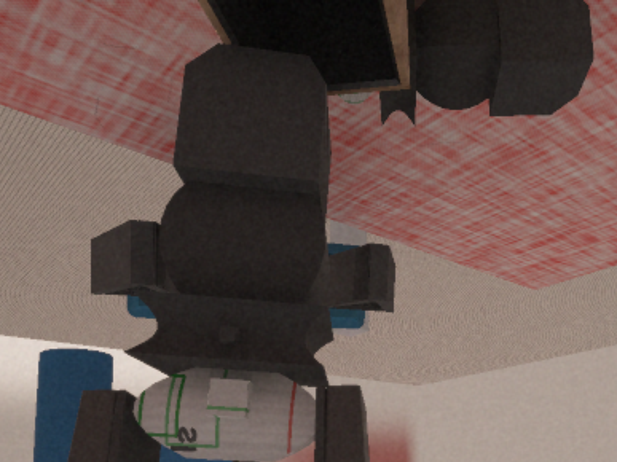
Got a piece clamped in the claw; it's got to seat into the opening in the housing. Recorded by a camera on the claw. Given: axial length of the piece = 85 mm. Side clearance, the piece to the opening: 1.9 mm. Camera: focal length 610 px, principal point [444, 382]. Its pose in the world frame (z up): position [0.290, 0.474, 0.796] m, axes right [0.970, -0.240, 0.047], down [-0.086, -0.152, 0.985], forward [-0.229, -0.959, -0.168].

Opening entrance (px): [311, 41]
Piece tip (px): [270, 77]
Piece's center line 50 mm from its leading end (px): [248, 294]
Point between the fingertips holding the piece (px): [235, 400]
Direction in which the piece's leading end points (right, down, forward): [0.05, -0.99, 0.15]
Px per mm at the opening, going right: 5.0
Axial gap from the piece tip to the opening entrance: 1.2 mm
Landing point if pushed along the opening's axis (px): [270, 72]
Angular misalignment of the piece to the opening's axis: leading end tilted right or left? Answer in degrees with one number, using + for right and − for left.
5
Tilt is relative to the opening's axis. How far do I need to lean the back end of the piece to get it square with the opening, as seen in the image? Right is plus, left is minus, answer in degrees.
5°
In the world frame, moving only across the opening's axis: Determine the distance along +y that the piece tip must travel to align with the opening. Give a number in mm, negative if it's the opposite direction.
6.2
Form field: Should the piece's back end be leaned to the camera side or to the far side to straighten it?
The back end should be leaned 2° to the camera side.
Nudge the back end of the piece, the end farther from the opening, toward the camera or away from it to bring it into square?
Toward the camera
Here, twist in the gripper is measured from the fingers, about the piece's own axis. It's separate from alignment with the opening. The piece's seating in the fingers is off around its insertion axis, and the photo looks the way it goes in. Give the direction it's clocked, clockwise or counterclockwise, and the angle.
clockwise, 5°
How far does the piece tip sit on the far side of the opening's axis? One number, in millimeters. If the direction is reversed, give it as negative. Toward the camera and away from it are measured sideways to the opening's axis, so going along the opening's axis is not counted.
11.5
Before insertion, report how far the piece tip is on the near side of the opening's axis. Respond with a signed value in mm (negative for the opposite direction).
-11.5
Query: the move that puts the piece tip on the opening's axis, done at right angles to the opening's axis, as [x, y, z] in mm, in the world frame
[13.1, 6.2, 0.0]
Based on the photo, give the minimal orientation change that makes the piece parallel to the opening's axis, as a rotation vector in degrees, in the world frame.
[1, 5, 0]
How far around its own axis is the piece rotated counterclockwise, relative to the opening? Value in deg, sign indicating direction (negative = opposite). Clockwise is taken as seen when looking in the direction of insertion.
-12
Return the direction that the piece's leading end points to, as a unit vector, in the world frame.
[0.10, -0.01, -1.00]
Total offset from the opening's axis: 14.4 mm
